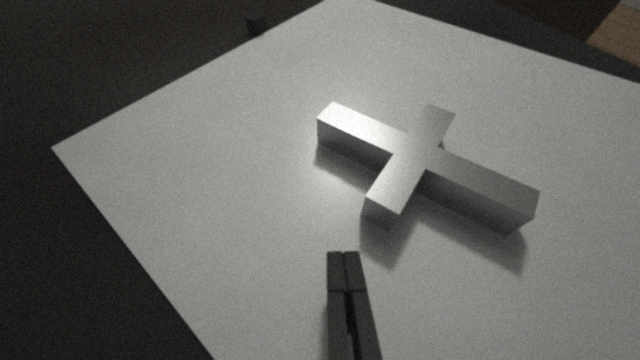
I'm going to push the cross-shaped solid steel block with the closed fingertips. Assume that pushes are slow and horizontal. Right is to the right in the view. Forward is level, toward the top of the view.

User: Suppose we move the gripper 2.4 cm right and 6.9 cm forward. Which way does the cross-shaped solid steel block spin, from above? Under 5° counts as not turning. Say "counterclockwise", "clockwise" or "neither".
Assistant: clockwise
